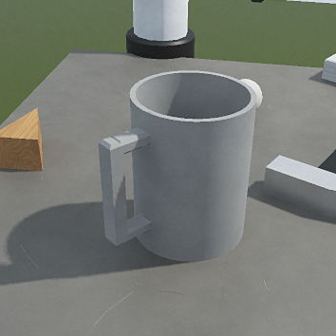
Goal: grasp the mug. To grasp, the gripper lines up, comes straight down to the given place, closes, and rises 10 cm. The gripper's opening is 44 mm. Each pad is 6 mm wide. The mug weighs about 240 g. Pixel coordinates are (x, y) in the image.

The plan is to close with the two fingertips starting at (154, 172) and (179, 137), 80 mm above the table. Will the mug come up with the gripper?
Yes
